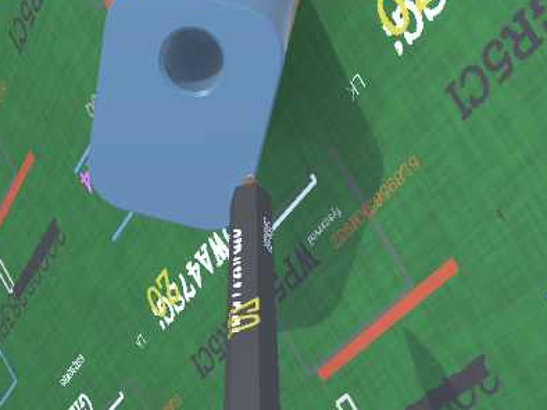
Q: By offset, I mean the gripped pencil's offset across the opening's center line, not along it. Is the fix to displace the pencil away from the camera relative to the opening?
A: No
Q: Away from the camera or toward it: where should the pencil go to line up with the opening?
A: Toward it
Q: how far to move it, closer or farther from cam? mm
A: closer, 10.0 mm
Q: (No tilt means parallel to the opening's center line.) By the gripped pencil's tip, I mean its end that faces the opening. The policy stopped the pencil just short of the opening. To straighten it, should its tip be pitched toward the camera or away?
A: Its tip should be pitched toward the camera.
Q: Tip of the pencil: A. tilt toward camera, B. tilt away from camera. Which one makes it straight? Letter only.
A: A
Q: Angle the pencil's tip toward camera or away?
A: toward
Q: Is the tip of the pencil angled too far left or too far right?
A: Too far left
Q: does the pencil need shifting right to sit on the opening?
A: no
